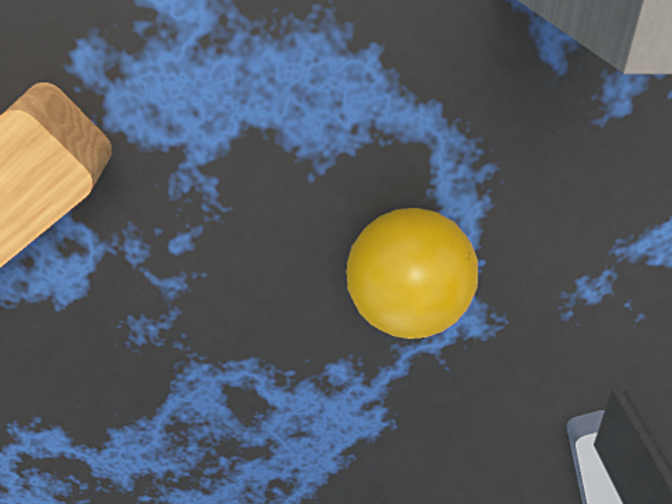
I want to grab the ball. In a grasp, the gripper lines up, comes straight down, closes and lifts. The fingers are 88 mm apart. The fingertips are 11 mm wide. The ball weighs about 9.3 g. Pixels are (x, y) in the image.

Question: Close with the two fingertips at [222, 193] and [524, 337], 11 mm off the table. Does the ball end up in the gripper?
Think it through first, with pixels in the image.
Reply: Way in: clear.
The fingers overlap it by 20 mm from their tips.
Width at the pads: 30 mm
Once gripped, the pads press on it head-on.
Weight: about 9.3 g
Center of mass: [411, 273], 5 mm horizontally from the middle of where it's gripped
The pads can hold that.
Answer: Yes.
